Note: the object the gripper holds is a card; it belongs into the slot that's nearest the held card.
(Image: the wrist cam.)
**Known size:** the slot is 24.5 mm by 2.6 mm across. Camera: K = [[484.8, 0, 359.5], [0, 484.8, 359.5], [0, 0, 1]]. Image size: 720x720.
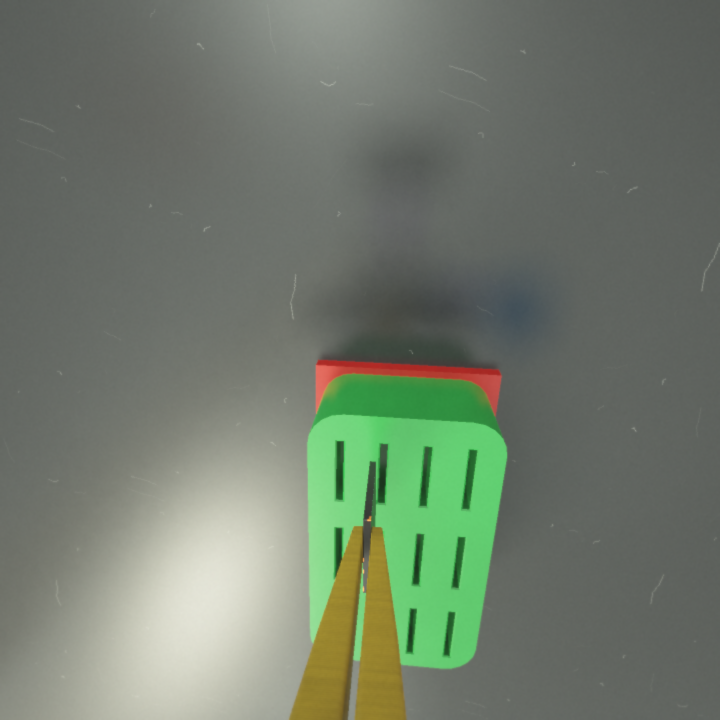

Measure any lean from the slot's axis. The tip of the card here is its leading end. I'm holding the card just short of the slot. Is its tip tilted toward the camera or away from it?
Away from the camera.

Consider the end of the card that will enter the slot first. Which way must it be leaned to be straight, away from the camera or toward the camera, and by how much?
Toward the camera, 4°

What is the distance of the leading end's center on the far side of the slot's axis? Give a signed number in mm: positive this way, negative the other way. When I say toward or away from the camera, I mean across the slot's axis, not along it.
+2

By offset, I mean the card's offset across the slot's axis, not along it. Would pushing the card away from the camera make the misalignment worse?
Yes

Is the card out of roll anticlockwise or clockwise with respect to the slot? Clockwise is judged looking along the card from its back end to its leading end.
Anticlockwise
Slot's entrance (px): [382, 475]
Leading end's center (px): [372, 492]
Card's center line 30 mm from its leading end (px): [367, 553]
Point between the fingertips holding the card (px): [368, 536]
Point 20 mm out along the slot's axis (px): [380, 512]
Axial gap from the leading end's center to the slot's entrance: 8 mm
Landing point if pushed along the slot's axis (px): [374, 479]
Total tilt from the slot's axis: 4 degrees
